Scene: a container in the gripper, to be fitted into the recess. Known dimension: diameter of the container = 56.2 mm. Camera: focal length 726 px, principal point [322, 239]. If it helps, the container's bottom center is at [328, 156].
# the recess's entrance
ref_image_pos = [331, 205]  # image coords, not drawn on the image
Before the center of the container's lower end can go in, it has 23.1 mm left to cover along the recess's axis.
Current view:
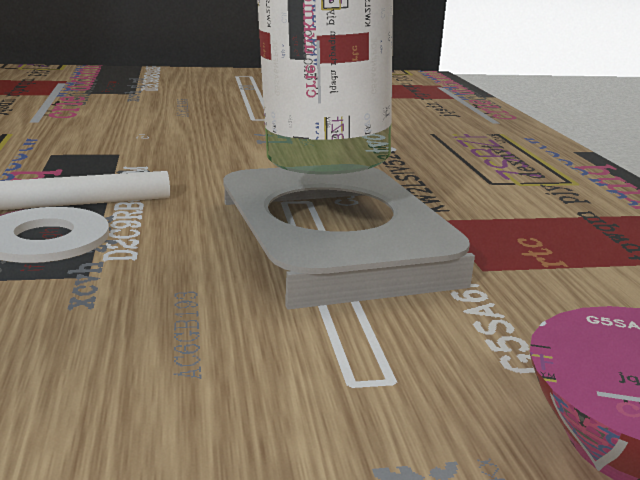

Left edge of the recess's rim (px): [268, 202]
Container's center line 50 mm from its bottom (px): [326, 43]
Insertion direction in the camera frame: [-0.05, 0.92, 0.39]
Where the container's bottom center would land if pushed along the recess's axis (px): [326, 204]

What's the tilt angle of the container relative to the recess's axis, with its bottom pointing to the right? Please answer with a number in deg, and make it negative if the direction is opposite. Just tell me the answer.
4

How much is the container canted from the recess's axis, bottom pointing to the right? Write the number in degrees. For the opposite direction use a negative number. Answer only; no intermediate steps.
4

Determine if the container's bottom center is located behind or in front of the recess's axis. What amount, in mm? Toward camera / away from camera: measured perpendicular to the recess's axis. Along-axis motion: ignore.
Behind, 1.5 mm

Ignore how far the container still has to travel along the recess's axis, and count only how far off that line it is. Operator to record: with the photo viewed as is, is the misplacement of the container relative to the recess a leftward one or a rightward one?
Leftward

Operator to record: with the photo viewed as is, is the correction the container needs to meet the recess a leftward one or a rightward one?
Rightward
